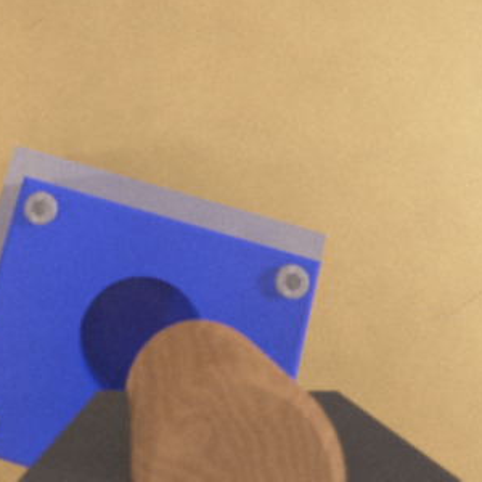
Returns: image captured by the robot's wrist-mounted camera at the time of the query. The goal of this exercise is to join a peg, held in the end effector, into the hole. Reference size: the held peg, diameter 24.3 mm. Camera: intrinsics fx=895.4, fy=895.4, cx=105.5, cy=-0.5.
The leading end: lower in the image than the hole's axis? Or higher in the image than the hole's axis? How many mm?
4.2 mm lower
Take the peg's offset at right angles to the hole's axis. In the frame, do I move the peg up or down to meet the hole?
up
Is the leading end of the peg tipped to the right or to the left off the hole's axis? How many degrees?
0 degrees
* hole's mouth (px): [141, 342]
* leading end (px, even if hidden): [199, 397]
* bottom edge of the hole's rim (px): [142, 411]
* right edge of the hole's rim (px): [205, 342]
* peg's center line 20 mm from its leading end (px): [213, 425]
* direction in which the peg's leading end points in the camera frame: [0.00, 0.23, 0.97]
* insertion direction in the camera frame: [0.00, 0.24, 0.97]
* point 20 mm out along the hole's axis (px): [146, 356]
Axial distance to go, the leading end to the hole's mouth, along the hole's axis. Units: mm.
Can't tell exactly when looking along the axis: about 21 to 41 mm. A look from the side would help.
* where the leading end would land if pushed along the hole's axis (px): [181, 365]
